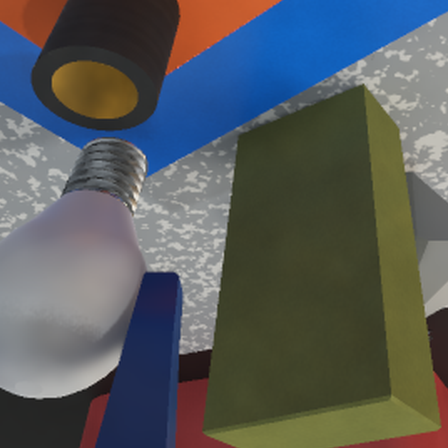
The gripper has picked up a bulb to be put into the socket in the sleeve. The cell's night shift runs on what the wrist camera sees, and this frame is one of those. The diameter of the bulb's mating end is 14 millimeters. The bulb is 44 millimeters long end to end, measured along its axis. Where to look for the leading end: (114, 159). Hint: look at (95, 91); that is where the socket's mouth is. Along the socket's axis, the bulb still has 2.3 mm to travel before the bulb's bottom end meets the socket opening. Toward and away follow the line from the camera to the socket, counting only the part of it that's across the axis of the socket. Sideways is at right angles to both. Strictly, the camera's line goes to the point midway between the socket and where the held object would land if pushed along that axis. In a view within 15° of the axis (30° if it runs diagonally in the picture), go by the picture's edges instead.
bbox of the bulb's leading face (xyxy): [81, 135, 148, 182]
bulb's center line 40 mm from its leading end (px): (39, 360)
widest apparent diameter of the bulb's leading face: 68 px
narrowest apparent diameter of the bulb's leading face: 45 px
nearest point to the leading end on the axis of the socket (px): (91, 100)
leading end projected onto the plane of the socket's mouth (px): (117, 150)

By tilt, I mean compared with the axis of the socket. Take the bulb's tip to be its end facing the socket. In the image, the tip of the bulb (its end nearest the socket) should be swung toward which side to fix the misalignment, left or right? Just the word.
left

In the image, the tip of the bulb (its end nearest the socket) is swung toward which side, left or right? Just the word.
right

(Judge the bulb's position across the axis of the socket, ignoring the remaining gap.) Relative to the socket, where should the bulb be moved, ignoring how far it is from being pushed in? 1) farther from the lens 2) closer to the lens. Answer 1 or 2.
2

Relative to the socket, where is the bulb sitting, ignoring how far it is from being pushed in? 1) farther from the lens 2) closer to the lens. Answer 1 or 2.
1

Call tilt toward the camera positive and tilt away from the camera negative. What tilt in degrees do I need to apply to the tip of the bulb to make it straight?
+7°
